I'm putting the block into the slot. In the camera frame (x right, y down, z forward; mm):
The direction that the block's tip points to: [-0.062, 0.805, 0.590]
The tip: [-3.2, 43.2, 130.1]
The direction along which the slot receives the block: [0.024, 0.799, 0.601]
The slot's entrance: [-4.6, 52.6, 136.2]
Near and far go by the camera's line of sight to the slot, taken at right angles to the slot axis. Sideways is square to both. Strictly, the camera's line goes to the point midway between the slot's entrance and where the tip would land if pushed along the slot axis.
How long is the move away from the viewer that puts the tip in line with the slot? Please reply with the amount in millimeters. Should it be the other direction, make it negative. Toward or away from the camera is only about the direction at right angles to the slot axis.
-0.6
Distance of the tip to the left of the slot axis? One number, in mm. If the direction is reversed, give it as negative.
-1.7
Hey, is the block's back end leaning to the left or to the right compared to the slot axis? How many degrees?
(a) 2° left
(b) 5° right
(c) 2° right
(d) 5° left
b
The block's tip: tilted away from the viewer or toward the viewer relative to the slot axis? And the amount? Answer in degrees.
0°
